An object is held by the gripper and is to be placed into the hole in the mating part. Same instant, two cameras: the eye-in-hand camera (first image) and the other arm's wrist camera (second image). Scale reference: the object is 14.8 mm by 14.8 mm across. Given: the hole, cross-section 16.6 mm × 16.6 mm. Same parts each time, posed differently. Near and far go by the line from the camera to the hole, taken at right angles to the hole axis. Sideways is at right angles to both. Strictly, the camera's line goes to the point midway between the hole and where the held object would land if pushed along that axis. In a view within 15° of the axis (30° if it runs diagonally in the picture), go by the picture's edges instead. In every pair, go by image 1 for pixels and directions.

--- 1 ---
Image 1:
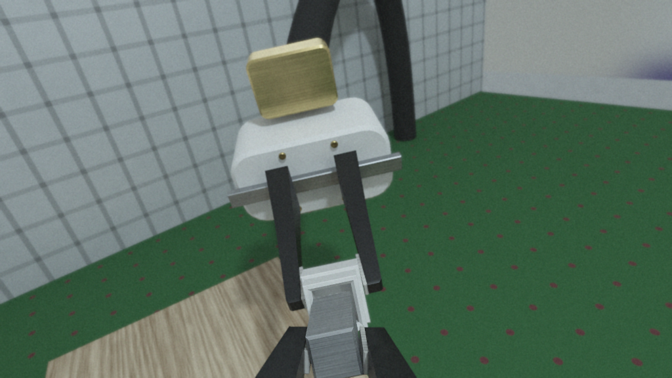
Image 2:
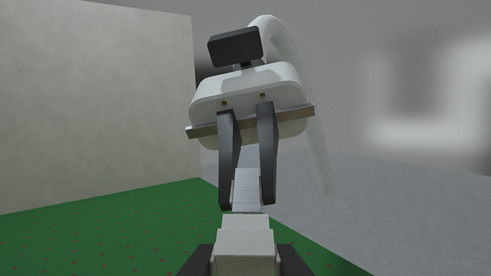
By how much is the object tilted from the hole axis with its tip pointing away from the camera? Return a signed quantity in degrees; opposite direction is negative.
0
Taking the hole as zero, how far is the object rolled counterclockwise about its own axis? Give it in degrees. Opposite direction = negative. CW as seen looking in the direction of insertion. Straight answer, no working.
0
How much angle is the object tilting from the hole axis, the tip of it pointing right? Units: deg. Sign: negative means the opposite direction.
0
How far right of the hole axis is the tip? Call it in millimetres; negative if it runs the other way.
0.1
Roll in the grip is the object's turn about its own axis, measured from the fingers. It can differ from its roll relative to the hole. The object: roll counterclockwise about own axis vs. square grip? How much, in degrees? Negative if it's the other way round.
12
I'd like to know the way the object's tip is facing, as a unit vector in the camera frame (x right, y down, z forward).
[0.01, -0.02, 1.00]
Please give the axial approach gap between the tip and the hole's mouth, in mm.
4.1 mm

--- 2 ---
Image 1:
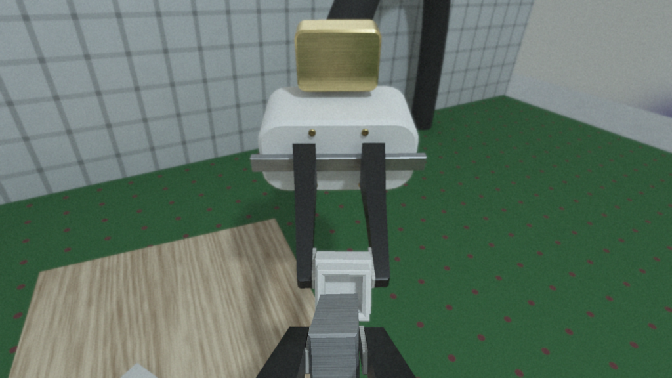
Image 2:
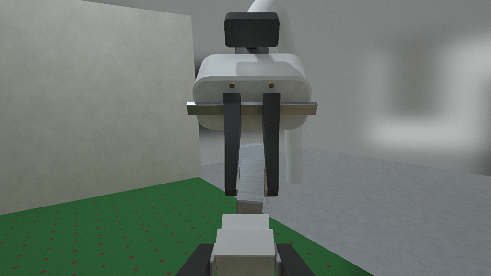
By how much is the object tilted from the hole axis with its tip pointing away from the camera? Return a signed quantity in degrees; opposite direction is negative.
4
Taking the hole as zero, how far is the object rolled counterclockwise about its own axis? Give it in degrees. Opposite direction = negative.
3
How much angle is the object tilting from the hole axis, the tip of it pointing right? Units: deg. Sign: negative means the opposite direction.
3
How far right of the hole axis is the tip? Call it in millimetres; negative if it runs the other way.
-1.7
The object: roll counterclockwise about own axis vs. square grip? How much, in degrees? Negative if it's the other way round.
3
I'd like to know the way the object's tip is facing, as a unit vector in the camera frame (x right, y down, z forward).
[0.06, -0.04, 1.00]
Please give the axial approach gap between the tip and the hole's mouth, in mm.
12.8 mm

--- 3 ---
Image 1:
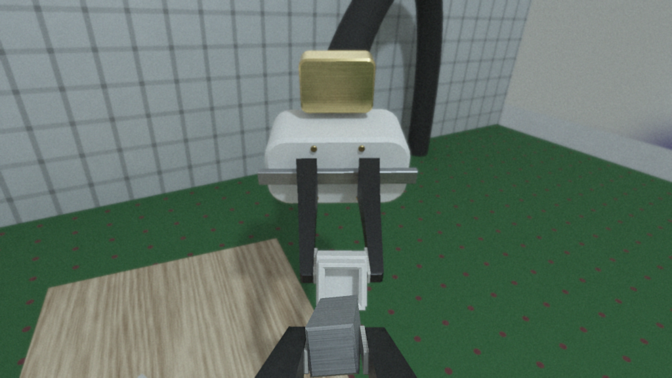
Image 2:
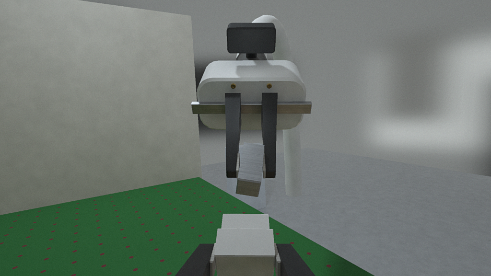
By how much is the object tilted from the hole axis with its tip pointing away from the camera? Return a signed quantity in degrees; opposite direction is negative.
4
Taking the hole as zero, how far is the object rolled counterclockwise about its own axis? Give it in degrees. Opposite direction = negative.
7
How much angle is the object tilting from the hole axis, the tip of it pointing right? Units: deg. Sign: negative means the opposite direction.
5
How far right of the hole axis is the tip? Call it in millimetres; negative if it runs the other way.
-0.7
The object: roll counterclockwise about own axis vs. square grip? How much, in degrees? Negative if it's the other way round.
7
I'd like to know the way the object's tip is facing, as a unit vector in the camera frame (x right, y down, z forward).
[0.09, 0.05, 0.99]
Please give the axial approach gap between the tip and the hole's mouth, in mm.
30.8 mm

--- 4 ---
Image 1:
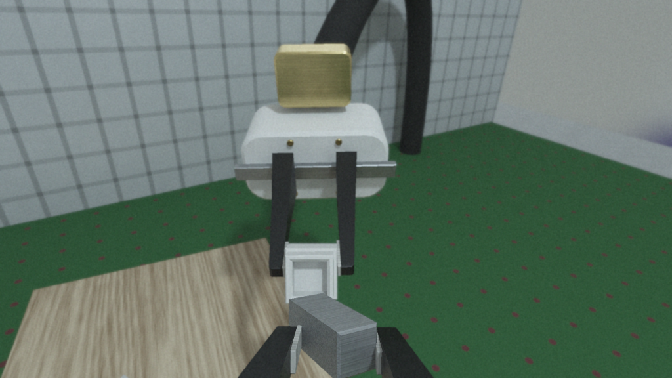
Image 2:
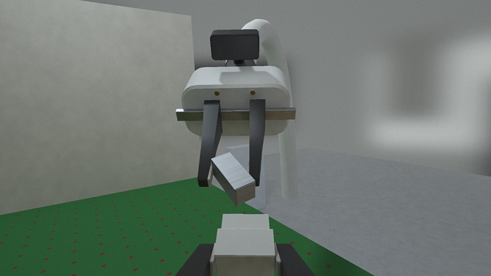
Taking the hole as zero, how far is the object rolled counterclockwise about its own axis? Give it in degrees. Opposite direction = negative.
-1
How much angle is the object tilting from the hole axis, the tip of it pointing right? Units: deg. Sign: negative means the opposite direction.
-30
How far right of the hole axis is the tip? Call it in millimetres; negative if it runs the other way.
2.0
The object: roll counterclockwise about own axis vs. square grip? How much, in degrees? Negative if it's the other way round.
0
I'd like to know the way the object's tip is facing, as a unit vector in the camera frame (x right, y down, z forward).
[-0.51, -0.02, 0.86]
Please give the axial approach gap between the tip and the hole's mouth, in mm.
29.6 mm

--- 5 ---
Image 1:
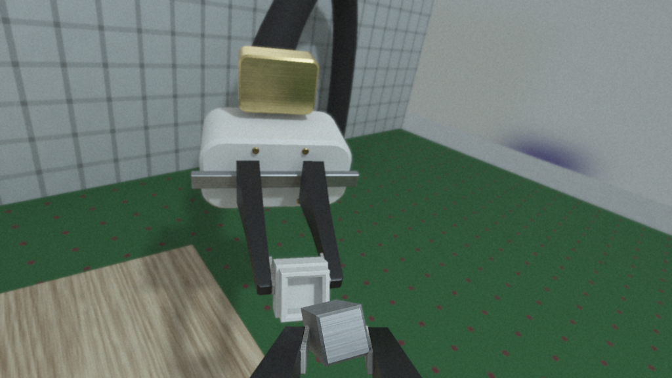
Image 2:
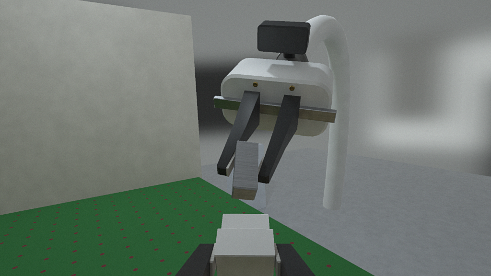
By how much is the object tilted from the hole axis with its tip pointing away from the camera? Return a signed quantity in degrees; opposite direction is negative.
15
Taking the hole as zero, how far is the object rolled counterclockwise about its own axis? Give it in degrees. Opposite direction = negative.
8
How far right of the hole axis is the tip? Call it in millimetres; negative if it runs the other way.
0.4
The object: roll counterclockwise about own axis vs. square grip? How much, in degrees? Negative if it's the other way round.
12
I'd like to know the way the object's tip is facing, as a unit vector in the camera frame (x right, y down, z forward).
[-0.22, 0.25, 0.94]
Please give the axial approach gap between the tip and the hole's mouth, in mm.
26.2 mm

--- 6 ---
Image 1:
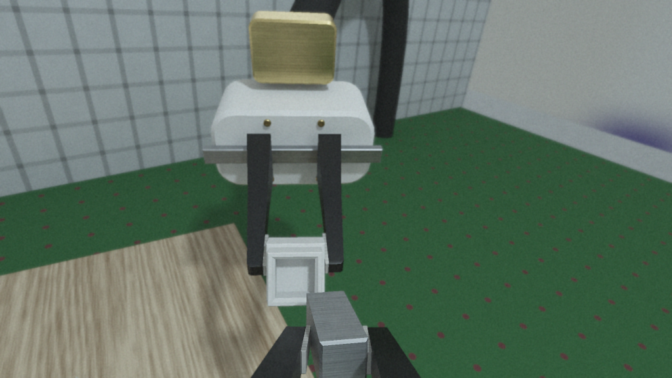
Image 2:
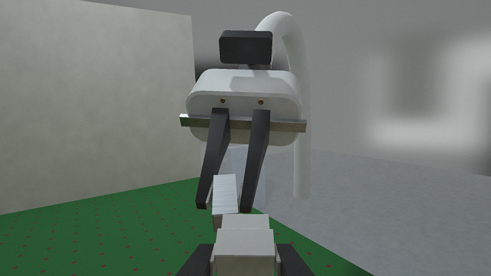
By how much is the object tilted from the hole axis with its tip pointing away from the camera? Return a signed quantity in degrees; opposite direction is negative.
-3
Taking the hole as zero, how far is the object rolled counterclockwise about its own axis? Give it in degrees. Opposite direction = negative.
0
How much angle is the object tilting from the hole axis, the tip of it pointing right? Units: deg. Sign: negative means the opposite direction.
-6
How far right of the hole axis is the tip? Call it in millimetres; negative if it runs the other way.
11.5
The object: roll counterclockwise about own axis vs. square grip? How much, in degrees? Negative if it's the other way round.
-1
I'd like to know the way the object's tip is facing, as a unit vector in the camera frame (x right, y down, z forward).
[-0.19, -0.12, 0.98]
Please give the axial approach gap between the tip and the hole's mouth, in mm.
9.6 mm
